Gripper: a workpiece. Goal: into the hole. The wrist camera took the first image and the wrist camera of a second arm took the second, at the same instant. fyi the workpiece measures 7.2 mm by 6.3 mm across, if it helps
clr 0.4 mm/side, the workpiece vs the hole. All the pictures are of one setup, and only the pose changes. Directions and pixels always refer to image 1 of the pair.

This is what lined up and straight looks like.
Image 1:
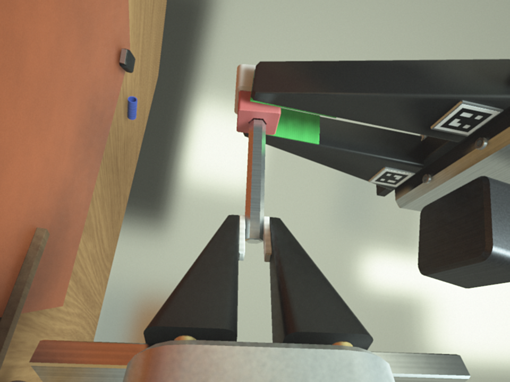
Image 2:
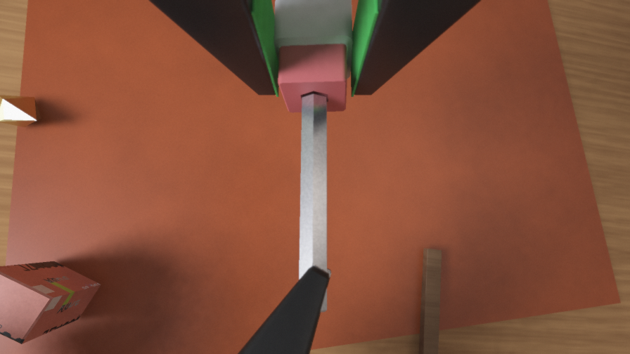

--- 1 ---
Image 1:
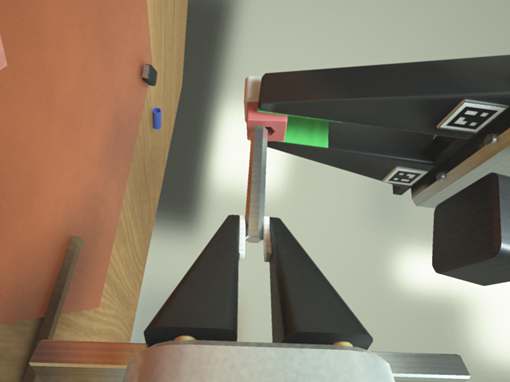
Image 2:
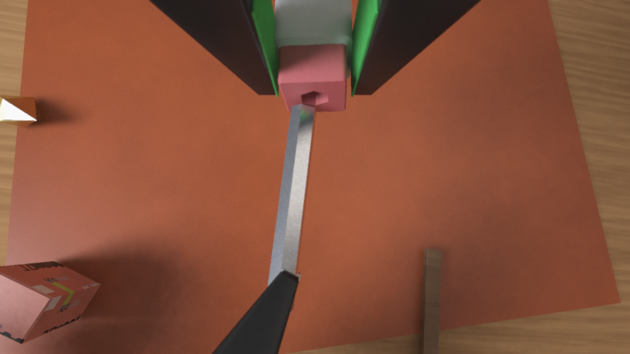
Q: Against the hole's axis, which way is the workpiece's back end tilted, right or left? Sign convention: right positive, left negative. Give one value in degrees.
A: -1
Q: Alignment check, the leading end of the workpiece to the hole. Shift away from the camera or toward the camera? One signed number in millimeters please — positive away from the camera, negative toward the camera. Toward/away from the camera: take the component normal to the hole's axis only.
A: 3.0
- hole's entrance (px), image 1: (266,131)
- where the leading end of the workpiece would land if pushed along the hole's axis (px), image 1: (259,127)

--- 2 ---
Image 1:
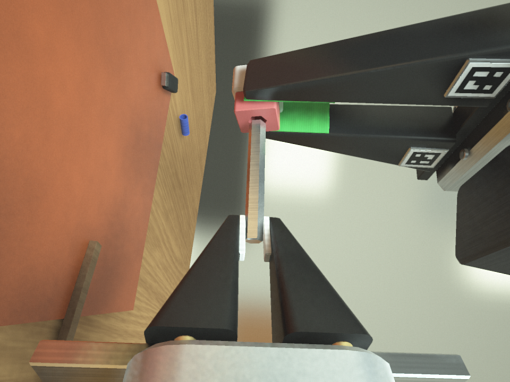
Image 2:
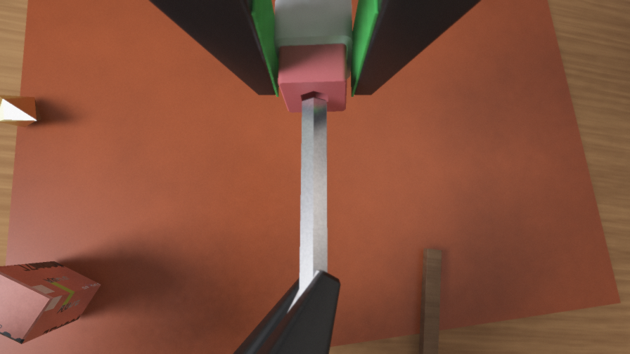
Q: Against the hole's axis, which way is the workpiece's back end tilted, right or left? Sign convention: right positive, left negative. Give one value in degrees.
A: 0
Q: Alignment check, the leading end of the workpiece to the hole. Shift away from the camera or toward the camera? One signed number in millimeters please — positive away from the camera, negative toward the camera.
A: 0.0
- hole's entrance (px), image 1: (257,121)
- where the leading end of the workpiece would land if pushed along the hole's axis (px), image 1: (257,121)

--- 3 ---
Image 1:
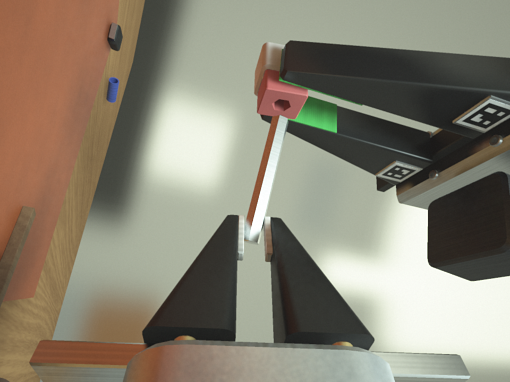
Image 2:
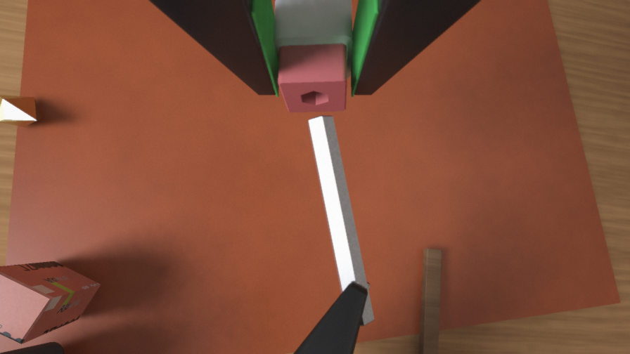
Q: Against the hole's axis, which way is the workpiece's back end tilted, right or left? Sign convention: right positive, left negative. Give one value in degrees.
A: -13
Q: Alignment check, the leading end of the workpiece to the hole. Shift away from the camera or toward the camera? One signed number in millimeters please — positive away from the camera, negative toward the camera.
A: -1.3
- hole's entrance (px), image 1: (281,105)
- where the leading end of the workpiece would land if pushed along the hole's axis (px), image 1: (280,107)
